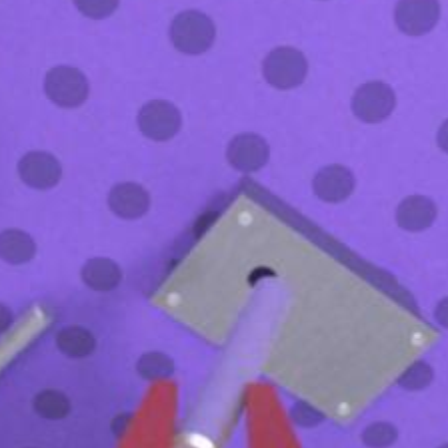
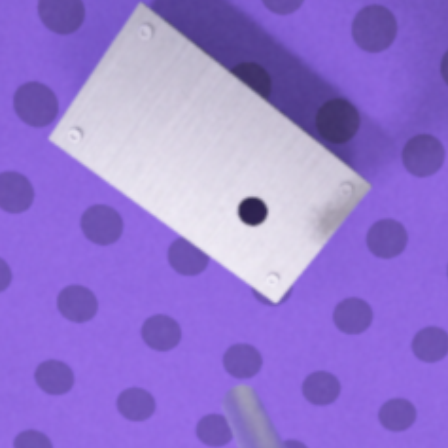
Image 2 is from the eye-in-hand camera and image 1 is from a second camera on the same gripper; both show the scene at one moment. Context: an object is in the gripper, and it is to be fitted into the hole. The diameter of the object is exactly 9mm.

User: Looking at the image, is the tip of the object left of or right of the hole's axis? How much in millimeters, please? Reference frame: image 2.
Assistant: 7.2 mm right

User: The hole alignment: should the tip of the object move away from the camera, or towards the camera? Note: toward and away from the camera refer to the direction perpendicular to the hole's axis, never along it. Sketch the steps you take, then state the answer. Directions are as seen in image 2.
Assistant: Image 2: tip at x=239, y=400, hole at x=252, y=211
Image 1: tip at x=273, y=291, hole at x=262, y=279
Let g be the gap along the axis, d the offset away from image 2's camera, and s the offset to the right in image 2
s ≈ 7.2 mm
In image 2 it looks 43.5 mm out along the axis: 0.25 g + 0.97 d - 0.06 s = 43.5
In image 1 it looks 3.0 mm out along the axis: 0.52 g - 0.82 d - 0.26 s = 3.0
Solving: g = 57.4 mm, d = 30.5 mm
So: Towards

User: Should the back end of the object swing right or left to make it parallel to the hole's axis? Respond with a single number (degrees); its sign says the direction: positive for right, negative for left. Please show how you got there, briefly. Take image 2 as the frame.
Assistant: Tip at x=239, y=400
20 mm back along its center line: x=259, y=443
If it were straight, that would be at x=231, y=445
The difference has a component of 27.5 px right
At about 4.72 px/mm, that's 27.5 / 4.72 = 5.8 mm
Its back end leans asin(5.8 / 20) = 17° that way, so its tip points left
So: -17
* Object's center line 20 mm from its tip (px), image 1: x=249, y=342
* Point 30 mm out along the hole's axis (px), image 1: x=266, y=336
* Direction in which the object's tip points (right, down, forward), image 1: [0.28, -0.38, 0.88]
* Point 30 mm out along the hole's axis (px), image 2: x=244, y=239
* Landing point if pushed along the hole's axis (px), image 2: x=255, y=311
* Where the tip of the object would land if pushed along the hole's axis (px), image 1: x=264, y=185

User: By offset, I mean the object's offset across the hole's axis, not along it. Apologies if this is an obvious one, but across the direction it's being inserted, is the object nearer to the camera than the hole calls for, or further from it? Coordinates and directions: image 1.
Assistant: nearer

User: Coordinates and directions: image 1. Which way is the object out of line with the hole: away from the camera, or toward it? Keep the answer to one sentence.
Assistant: It is out of line toward the camera.
